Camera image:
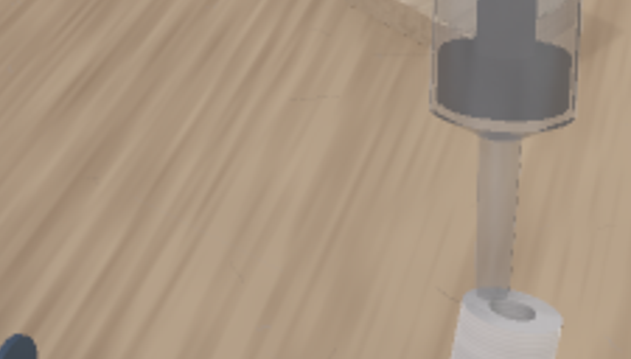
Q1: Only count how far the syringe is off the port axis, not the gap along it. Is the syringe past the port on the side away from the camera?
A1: Yes
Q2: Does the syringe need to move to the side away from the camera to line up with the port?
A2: No
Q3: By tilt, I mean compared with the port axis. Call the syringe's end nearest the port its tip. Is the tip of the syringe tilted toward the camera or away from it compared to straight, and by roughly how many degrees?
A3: Away from the camera, 2°
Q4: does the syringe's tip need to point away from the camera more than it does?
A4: no
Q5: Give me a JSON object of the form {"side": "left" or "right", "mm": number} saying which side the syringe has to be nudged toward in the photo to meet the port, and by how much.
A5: {"side": "right", "mm": 2.7}
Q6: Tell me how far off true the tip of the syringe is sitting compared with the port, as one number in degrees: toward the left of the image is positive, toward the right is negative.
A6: -8°
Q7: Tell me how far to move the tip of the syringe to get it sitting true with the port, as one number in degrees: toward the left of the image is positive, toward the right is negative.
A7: 8°
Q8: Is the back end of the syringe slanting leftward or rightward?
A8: It slants leftward.
